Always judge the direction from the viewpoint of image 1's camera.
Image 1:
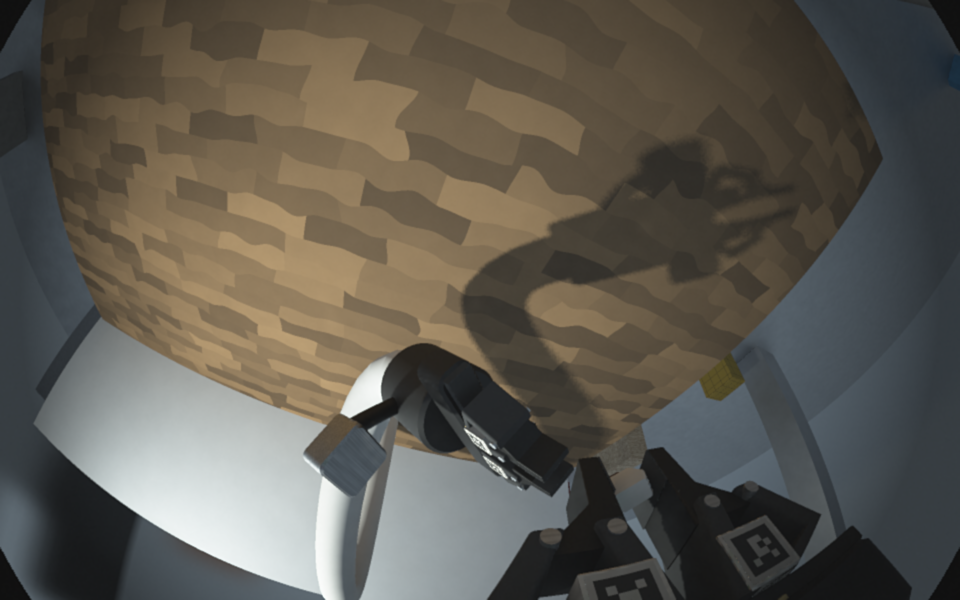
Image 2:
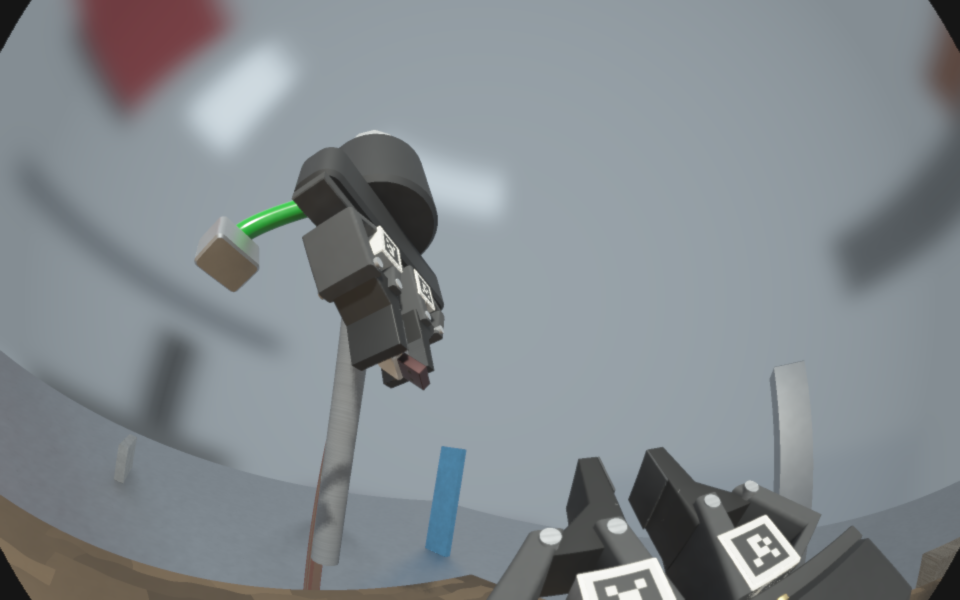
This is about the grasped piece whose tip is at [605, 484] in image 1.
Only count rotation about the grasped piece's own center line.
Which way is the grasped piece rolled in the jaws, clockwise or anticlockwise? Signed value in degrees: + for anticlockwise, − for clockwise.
22
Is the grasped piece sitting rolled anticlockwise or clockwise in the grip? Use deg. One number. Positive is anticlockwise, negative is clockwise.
22
